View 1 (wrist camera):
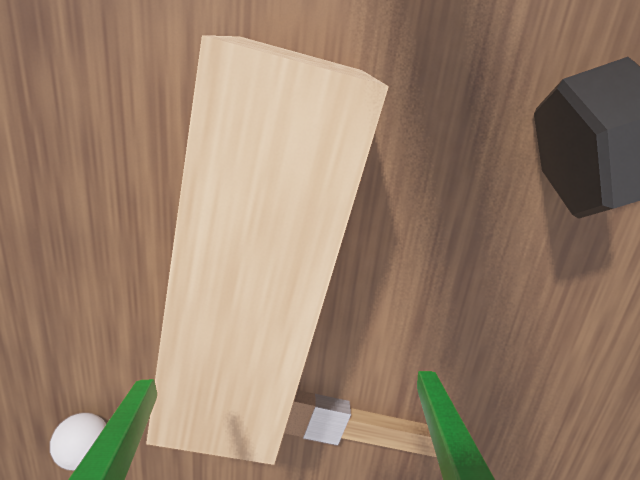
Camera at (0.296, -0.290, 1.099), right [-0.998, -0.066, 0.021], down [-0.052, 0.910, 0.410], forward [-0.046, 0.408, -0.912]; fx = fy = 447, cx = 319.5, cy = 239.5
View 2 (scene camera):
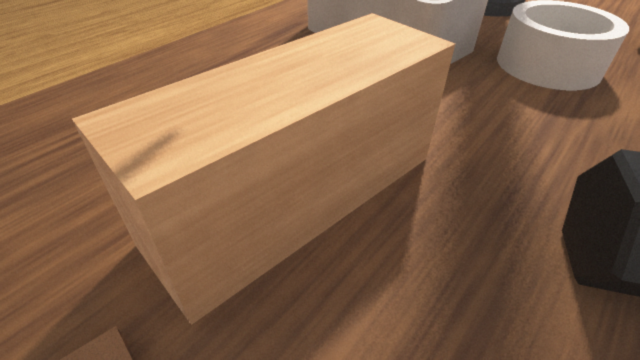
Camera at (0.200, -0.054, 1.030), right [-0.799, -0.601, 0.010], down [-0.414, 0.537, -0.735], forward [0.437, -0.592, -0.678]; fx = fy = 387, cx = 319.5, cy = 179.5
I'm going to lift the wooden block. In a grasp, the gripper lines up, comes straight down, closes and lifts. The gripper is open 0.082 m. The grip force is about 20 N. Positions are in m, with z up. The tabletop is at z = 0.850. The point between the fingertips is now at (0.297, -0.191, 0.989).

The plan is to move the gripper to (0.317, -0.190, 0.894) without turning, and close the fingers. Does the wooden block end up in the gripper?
Yes.

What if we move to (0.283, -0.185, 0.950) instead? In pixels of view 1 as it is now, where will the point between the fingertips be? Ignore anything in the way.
(328, 328)

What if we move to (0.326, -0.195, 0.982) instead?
(200, 355)

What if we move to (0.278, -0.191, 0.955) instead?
(342, 323)
